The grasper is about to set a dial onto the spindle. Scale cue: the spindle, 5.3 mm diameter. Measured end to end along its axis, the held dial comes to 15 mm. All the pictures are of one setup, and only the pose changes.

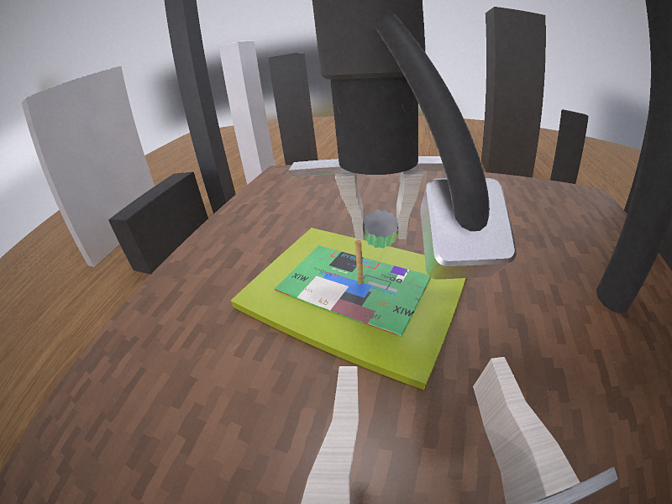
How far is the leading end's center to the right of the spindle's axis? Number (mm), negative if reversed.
18.3

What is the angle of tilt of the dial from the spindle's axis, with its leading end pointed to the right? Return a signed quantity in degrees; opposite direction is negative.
-4

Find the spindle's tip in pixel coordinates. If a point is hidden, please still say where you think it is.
x=358, y=241

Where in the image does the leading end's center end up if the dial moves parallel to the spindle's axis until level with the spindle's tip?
x=380, y=240

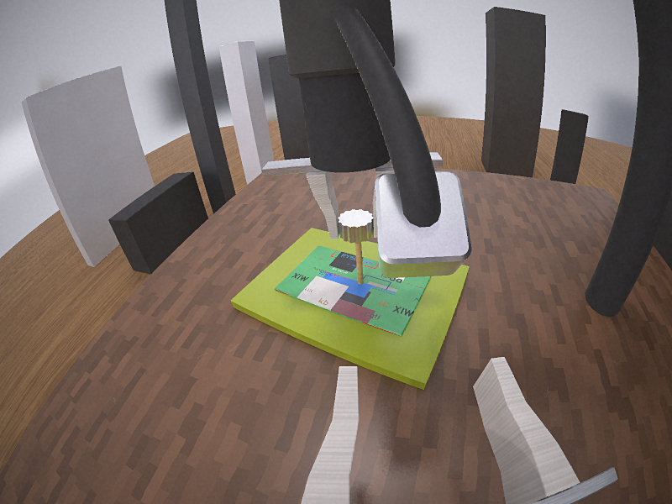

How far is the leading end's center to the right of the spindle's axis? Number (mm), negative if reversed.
-0.8

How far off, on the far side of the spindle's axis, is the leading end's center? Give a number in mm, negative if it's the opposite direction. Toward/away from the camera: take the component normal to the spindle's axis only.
-1.8

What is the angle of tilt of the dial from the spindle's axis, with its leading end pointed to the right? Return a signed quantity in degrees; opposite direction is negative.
0

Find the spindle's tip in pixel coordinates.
x=358, y=241

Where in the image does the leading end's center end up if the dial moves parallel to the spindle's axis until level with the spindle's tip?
x=357, y=243

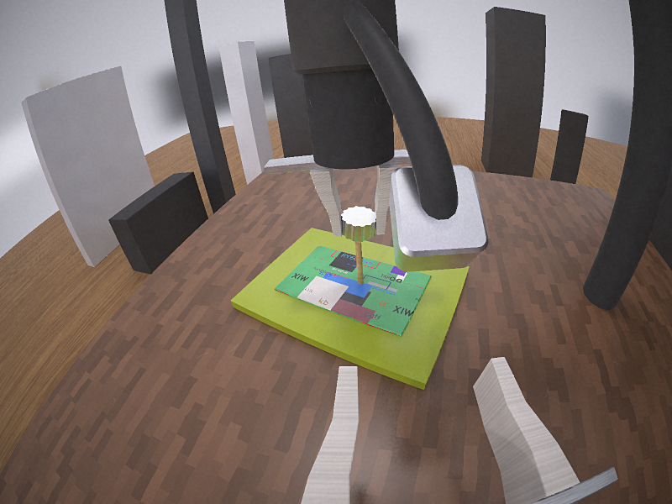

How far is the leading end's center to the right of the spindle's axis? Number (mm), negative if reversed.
0.9

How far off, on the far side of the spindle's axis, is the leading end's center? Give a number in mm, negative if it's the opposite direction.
-1.3

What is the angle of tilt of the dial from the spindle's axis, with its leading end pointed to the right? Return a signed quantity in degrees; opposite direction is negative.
-6

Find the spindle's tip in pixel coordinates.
x=358, y=241

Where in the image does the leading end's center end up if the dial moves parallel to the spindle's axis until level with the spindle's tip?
x=359, y=242

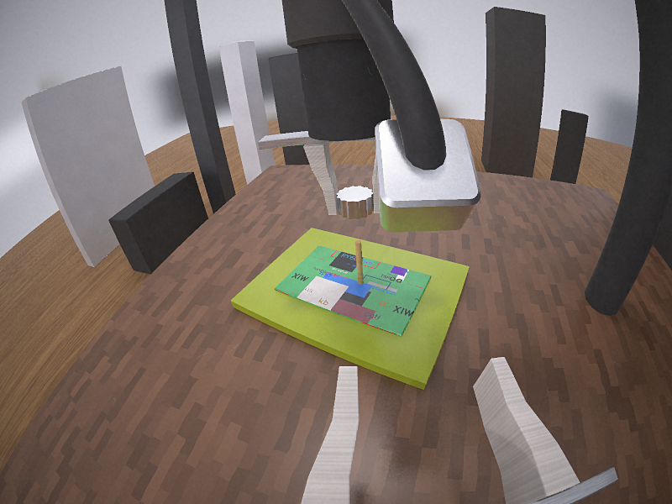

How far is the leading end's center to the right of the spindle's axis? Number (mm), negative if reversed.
0.0

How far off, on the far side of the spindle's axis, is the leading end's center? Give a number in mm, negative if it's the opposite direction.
0.0

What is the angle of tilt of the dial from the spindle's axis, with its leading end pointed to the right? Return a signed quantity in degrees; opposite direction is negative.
0

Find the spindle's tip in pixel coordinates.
x=358, y=241

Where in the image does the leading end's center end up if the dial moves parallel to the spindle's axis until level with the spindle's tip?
x=358, y=241

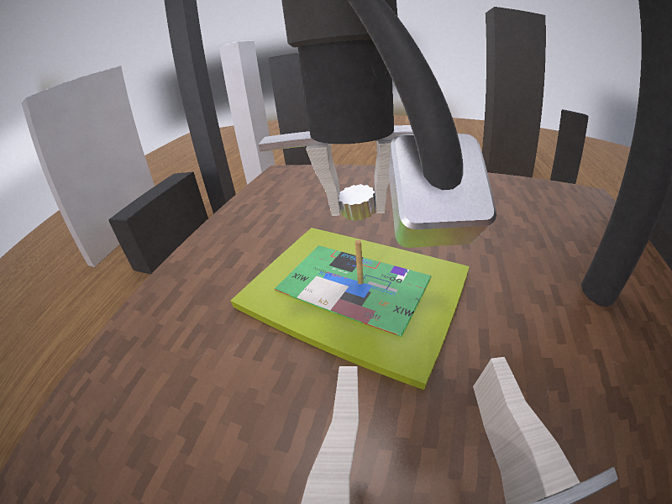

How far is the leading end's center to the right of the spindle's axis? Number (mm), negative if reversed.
2.6

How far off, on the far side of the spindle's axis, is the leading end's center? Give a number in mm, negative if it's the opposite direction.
-0.2

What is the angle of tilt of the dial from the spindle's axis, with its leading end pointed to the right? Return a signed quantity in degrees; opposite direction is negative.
6

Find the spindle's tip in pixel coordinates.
x=358, y=241

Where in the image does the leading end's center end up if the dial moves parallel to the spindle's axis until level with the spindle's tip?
x=361, y=241

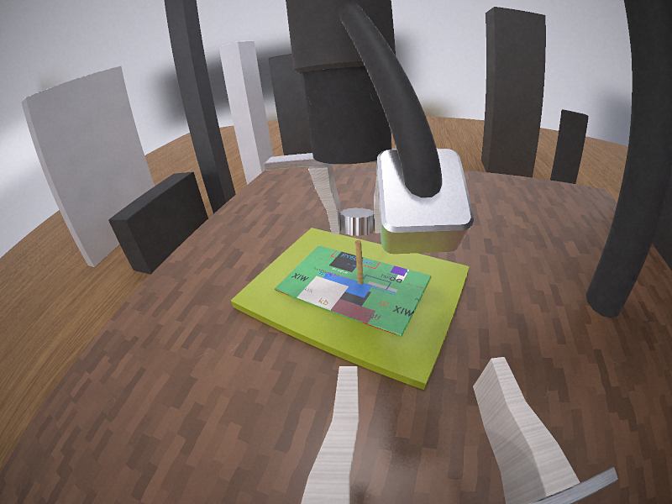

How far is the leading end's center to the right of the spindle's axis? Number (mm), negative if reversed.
0.0

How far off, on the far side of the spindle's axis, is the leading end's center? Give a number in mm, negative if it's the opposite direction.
-0.1

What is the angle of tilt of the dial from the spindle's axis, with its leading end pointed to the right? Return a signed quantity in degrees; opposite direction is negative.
-4

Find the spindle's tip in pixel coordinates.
x=358, y=241

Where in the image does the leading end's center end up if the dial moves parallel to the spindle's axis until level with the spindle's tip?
x=358, y=241
